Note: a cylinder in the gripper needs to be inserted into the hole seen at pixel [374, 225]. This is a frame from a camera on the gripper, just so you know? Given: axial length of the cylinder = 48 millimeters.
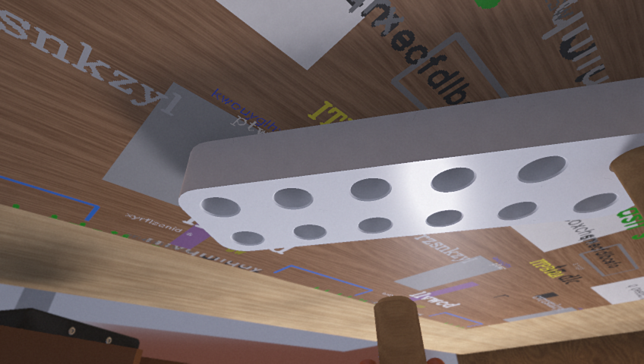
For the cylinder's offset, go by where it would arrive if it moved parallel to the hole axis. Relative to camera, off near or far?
Near
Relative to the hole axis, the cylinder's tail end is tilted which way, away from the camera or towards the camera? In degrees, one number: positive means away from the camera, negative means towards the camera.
-2
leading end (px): [394, 300]
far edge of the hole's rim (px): [376, 232]
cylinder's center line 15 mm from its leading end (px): [400, 346]
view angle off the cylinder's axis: 73°
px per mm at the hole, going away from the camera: 1.0
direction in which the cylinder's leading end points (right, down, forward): [-0.02, -0.80, 0.59]
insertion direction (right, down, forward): [-0.02, -0.82, 0.57]
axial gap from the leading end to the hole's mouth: 38 mm
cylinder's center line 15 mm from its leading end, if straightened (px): [400, 346]
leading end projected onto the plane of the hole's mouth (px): [381, 209]
